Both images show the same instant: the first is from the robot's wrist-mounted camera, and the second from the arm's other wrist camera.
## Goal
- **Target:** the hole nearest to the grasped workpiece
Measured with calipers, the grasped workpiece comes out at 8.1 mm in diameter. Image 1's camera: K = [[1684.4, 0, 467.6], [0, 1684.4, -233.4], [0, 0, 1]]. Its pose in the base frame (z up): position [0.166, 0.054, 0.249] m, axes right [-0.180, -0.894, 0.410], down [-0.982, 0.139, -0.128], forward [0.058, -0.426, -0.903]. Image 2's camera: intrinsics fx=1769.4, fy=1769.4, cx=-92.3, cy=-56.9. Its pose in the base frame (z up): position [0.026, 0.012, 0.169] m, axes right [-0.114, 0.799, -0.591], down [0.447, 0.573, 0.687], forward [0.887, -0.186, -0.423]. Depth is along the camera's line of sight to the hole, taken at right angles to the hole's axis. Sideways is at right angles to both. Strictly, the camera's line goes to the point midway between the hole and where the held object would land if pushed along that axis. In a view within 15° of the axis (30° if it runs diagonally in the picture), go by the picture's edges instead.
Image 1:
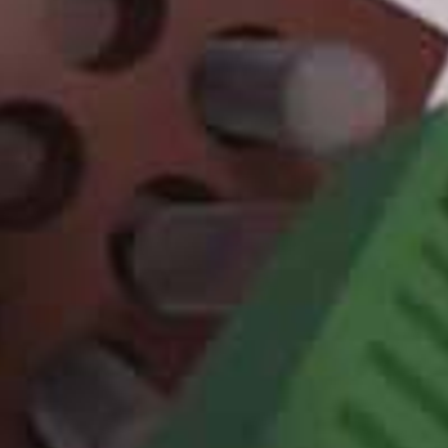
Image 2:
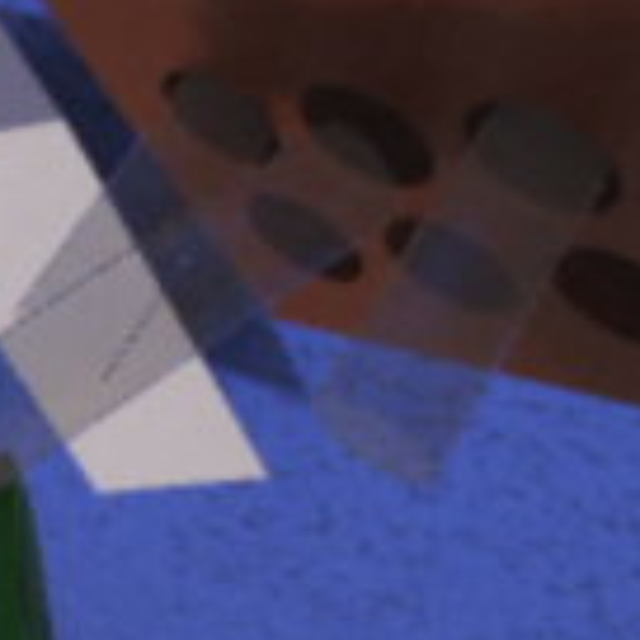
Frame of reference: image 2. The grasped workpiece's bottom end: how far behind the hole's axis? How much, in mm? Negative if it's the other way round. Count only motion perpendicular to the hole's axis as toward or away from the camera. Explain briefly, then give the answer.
Image 2: leading end at (361, 170), hole at (365, 136)
Image 1: leading end at (170, 258), hole at (170, 239)
Let g be the gap along the axis, d the offset away from image 2's camera, and s the offset to the right in image 2
s ≈ 1.0 mm
In image 2 it looks 2.1 mm out along the axis: 0.88 g + 0.48 d = 2.1
In image 1 it looks 0.7 mm out along the axis: 0.28 g - 0.67 d - 0.68 s = 0.7
Solving: g = 2.9 mm, d = -0.9 mm
Final answer: -0.9

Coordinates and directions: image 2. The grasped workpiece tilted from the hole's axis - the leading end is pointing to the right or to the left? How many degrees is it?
right, 20 degrees
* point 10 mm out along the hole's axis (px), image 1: (201, 255)
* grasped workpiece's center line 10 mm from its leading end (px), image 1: (242, 258)
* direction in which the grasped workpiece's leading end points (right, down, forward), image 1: [-0.69, 0.20, 0.70]
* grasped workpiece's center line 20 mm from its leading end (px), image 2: (133, 320)
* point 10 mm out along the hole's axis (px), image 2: (295, 243)
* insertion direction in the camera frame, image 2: [0.59, -0.69, 0.42]
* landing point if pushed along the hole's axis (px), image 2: (381, 139)
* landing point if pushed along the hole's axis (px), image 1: (161, 253)

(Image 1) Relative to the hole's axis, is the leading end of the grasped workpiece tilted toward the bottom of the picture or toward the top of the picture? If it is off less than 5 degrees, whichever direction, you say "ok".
down
